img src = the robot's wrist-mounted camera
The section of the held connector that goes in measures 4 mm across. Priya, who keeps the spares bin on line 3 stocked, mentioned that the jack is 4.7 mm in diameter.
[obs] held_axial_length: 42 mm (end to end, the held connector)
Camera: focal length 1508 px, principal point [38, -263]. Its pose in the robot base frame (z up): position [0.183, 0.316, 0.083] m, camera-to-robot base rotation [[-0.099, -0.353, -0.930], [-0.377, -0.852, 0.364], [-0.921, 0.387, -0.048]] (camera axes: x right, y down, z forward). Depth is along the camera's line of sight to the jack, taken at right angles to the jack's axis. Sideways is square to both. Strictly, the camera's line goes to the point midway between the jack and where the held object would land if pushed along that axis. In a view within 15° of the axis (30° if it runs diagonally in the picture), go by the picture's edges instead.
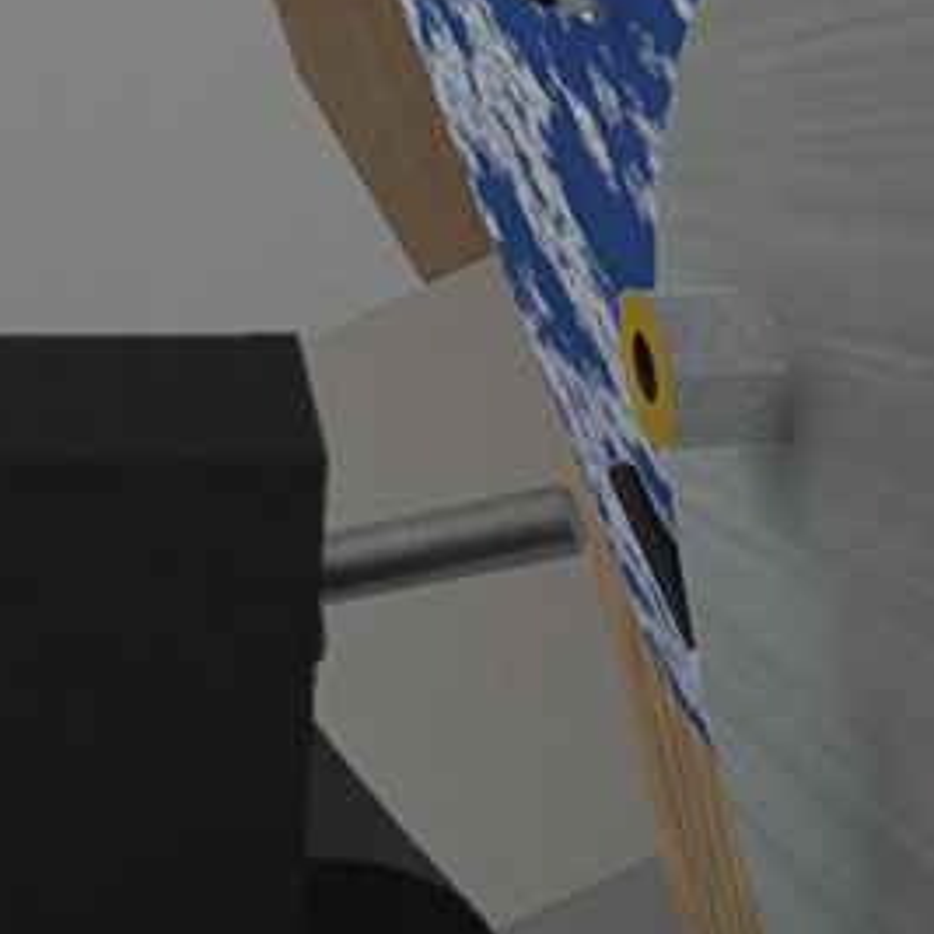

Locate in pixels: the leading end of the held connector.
[580, 516]
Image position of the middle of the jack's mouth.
[645, 367]
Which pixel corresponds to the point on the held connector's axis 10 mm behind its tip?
[422, 549]
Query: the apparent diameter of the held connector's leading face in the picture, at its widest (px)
52
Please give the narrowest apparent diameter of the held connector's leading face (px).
2
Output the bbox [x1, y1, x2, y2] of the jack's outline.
[633, 331, 657, 404]
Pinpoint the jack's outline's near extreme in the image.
[655, 365]
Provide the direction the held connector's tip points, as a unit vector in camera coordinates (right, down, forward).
[0.92, -0.32, -0.22]
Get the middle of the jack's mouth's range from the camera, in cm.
12.0 cm
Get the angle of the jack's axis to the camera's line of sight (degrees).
74
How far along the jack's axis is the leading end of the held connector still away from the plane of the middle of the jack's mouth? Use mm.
8 mm
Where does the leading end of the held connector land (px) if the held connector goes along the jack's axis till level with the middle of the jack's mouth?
[716, 510]
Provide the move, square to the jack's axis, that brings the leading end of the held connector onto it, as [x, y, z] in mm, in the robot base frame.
[-9.3, 7.5, -2.3]
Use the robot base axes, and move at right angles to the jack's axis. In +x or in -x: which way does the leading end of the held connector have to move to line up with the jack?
-x
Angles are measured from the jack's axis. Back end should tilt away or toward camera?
toward
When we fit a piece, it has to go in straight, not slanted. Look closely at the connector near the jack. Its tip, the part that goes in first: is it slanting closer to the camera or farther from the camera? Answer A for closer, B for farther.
A
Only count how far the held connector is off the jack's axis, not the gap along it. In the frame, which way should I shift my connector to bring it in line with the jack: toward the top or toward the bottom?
top
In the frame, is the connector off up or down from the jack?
down
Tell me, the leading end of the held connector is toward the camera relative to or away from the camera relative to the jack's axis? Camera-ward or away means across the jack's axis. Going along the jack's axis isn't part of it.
Toward
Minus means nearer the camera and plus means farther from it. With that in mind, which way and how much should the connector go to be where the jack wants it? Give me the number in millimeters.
+9 mm
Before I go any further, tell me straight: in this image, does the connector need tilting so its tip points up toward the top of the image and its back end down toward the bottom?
No
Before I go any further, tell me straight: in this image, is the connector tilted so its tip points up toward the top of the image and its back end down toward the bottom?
Yes
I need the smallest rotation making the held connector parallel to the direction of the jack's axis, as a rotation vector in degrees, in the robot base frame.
[-10, 14, -5]
